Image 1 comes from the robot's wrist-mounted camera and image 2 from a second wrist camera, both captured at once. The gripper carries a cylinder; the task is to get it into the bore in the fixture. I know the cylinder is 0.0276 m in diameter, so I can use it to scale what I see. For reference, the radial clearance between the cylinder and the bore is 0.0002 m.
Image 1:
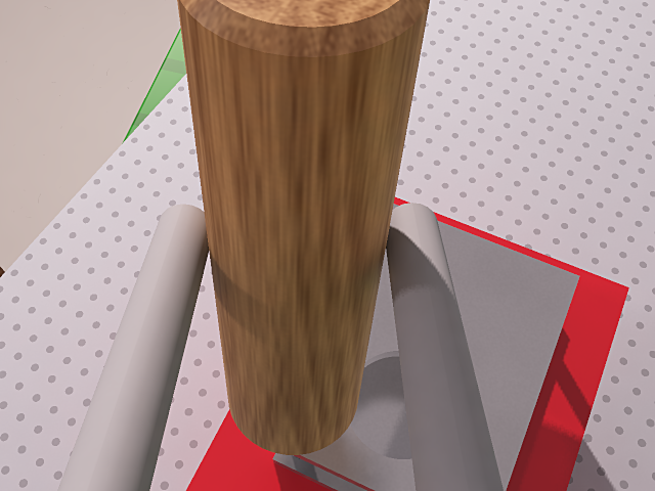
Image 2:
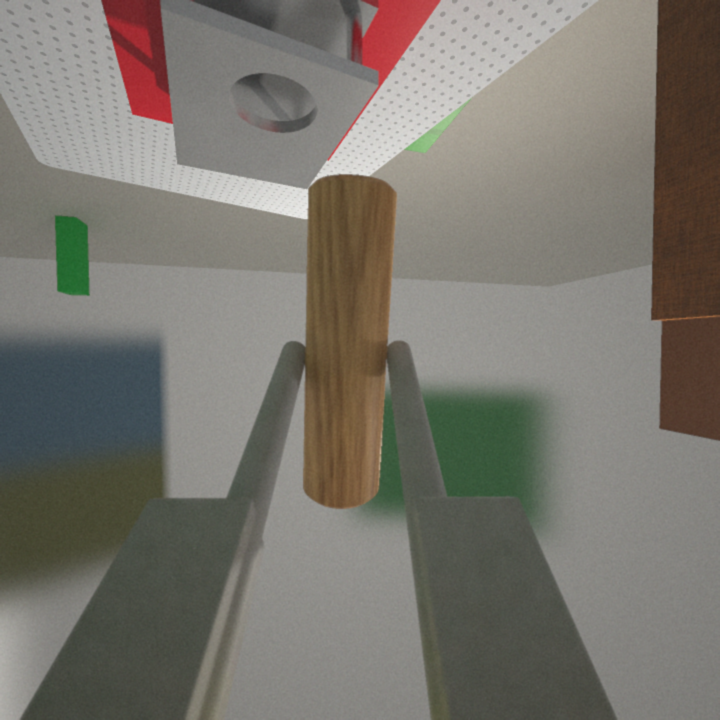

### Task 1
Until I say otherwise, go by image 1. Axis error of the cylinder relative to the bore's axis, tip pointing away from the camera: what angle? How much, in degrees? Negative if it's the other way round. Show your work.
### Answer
If it were straight, the cylinder would be seen about 17° from end-on
It's seen about 26° from end-on
Its tail end leans 26 - 17 = 9° away from the camera, so its tip points toward the camera
=> -9

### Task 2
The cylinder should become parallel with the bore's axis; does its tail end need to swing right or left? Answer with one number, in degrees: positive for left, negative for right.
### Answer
2

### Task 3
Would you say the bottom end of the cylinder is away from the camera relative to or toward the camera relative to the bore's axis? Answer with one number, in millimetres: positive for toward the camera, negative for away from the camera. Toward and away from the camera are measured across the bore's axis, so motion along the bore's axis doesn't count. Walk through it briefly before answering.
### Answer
Image 1: tip at (293, 396), bore at (401, 403)
Image 2: tip at (353, 186), bore at (274, 106)
Let g be the gap along the axis, d the offset away from image 1's camera, and s the offset to the right in image 1
s ≈ -24.9 mm
In image 1 it looks -5.4 mm out along the axis: 0.29 g + 0.93 d + 0.21 s = -5.4
In image 2 it looks 17.3 mm out along the axis: 0.83 g + 0.55 d + 0.08 s = 17.3
Solving: g = 29.5 mm, d = -9.4 mm
=> 9.4

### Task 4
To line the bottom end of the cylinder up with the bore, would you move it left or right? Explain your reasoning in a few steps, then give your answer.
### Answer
Tip at (293, 396), bore at (401, 403)
Gap along the axis ≈ 29.2 mm
Pushed straight in, it lands at (298, 431)
Its miss has a component of 100.0 px left
Scale that way ≈ 4.01 px/mm
Offset = 100.0 / 4.01 = 24.9 mm
=> Right
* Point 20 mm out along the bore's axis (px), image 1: (408, 378)
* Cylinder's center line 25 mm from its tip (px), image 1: (294, 337)
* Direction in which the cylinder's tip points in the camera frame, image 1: [-0.05, 0.61, 0.79]
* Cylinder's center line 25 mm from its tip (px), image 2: (349, 269)
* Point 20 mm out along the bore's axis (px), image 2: (275, 168)
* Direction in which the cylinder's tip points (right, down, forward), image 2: [0.05, -0.98, -0.19]
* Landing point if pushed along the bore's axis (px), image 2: (352, 90)
